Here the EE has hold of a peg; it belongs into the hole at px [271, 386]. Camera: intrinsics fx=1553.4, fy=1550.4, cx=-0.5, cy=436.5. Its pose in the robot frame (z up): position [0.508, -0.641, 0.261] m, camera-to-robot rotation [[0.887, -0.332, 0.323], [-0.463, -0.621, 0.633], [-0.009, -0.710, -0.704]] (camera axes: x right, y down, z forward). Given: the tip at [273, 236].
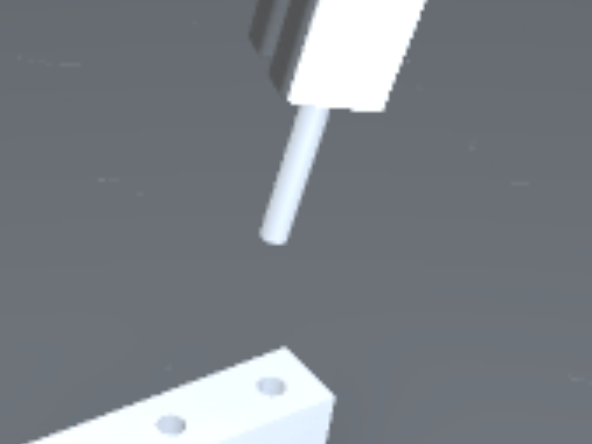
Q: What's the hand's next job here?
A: Swing the peg's rear end 8° to the left and 7° nearer to the camera, pivoting on its tip. Shift the peg 4 mm to the right and 10 mm nearer to the camera. Then push it straight in.
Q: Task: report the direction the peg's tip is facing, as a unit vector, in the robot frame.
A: [-0.20, 0.00, -0.98]
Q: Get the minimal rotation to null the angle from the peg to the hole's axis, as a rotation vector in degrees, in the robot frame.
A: [0, -11, 0]
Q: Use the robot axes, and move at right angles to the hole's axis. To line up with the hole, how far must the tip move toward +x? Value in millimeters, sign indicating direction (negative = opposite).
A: -3
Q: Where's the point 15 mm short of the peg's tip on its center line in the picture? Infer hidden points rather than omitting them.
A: [293, 173]
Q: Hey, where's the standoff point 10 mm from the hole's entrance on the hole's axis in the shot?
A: [276, 351]
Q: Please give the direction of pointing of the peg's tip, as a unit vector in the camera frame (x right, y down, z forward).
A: [-0.16, 0.76, 0.63]
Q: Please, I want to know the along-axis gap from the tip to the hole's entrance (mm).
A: 32
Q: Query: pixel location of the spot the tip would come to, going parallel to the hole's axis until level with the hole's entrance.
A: [256, 354]
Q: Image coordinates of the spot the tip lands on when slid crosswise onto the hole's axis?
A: [289, 268]
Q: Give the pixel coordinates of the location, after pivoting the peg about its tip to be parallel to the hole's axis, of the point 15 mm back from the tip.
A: [282, 176]
